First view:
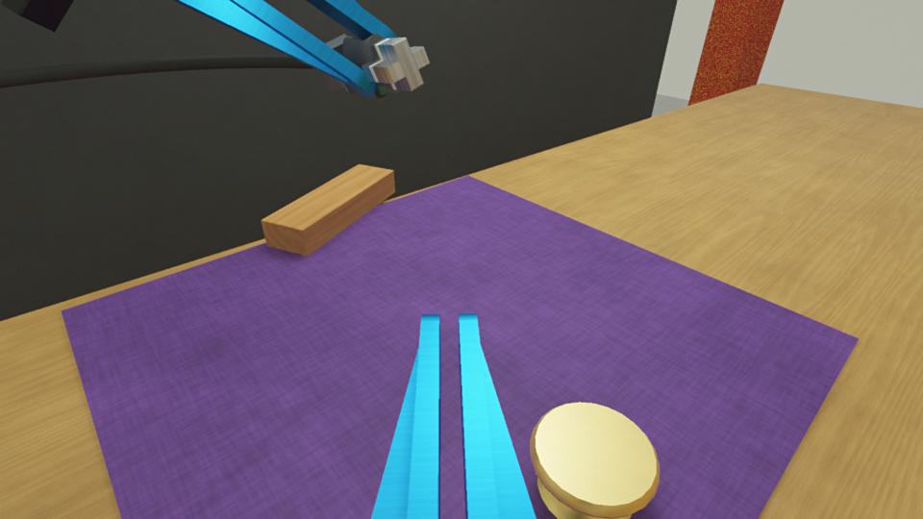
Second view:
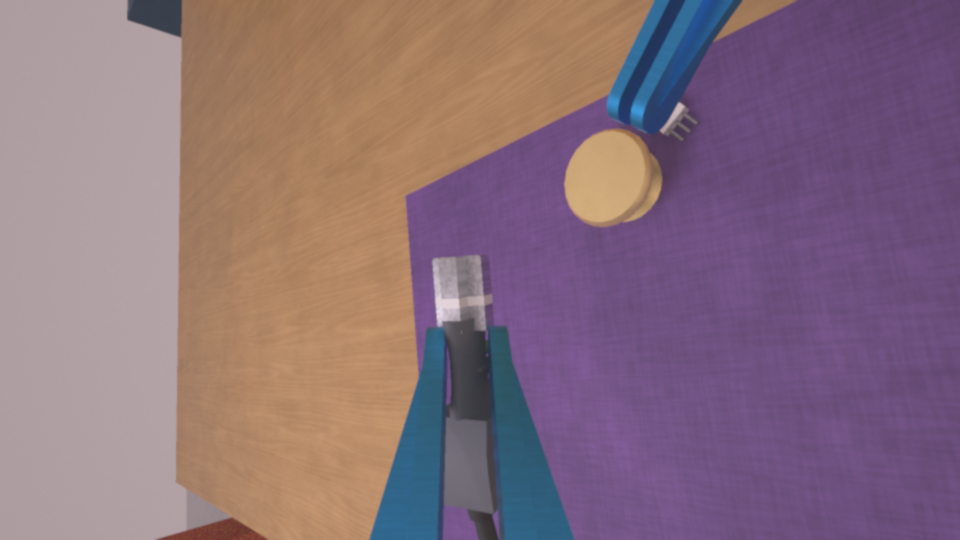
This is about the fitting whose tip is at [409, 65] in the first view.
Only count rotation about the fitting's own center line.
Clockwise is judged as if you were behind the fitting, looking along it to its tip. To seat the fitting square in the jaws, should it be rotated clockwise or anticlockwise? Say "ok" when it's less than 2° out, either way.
clockwise

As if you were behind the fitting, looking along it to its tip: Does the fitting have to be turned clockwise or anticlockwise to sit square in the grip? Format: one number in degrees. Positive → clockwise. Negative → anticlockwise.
+28

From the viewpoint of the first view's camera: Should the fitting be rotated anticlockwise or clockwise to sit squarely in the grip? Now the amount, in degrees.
anticlockwise, 28°
